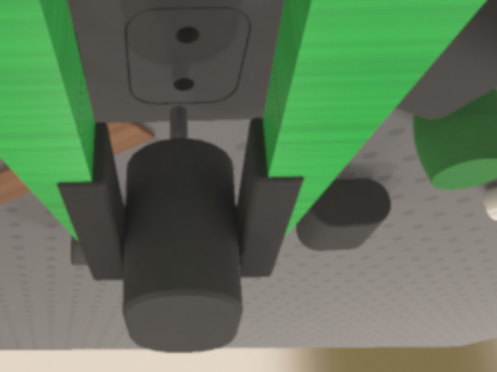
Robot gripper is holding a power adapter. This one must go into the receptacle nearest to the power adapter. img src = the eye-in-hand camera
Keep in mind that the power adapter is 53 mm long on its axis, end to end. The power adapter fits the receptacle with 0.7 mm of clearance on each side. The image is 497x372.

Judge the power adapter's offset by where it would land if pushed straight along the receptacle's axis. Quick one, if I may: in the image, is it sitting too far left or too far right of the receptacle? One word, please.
left
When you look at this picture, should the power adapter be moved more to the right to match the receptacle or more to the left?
right
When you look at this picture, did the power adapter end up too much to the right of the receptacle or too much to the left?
left
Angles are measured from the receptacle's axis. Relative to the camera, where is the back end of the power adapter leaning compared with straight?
Toward the camera
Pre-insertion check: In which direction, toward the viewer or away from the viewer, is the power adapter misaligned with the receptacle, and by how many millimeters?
Away from the viewer, 10.2 mm
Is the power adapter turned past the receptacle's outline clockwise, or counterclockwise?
counterclockwise
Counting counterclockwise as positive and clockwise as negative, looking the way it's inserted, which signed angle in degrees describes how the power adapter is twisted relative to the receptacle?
3°
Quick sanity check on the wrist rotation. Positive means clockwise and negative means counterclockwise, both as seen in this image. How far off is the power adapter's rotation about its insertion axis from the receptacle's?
-3°
